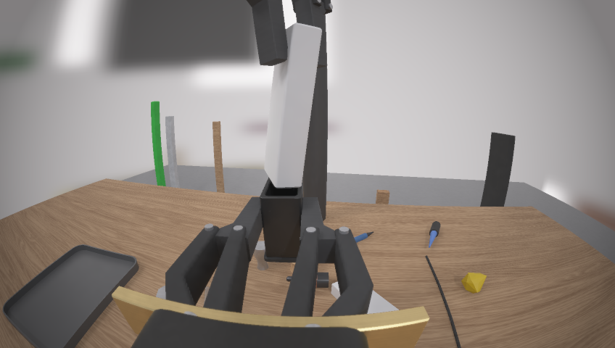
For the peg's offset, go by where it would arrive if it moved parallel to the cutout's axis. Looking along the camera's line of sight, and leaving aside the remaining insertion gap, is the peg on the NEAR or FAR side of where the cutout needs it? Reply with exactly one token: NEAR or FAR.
FAR
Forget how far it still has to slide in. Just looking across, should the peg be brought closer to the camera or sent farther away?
closer
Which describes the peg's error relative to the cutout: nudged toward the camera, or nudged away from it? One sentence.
It's nudged away from the camera.
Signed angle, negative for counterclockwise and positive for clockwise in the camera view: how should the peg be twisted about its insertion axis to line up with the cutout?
22.4°
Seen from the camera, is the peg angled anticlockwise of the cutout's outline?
Yes
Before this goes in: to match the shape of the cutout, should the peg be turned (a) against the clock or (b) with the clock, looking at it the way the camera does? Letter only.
b
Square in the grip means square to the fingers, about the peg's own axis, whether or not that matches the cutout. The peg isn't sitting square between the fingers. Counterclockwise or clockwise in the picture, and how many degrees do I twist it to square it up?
Counterclockwise, 29.9°
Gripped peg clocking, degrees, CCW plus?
-29.9°
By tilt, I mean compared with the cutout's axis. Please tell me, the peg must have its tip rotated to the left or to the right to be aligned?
To the right.
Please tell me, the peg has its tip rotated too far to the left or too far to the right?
Too far to the left.
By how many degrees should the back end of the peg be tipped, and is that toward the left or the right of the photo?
7.3°, toward the left.
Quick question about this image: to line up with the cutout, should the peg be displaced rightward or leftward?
It should be displaced rightward.
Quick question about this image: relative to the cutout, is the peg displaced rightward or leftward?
It's displaced leftward.
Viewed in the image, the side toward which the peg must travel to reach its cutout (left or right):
Right
